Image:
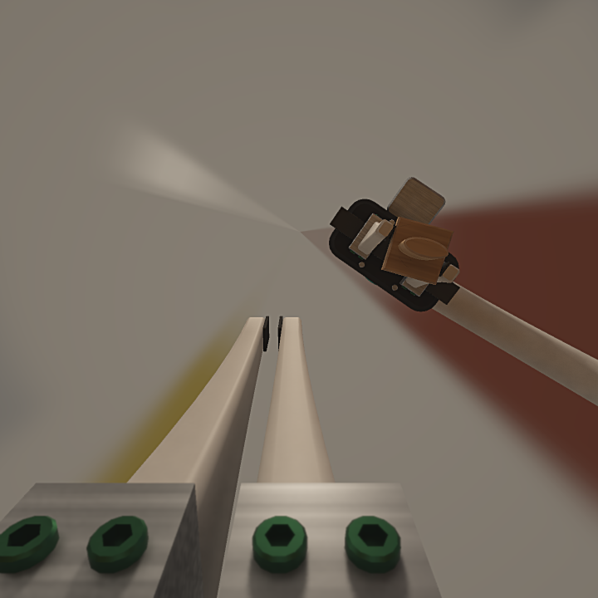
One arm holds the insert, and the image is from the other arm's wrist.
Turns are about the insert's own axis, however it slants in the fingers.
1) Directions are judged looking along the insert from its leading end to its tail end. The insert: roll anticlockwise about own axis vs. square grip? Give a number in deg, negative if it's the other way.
18
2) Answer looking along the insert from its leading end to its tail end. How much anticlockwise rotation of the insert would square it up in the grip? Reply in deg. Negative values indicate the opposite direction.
-18
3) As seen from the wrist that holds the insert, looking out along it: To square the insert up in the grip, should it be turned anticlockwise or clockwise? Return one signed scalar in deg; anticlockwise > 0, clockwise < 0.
18
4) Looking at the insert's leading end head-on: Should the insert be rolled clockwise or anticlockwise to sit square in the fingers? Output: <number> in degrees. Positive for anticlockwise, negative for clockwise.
-18
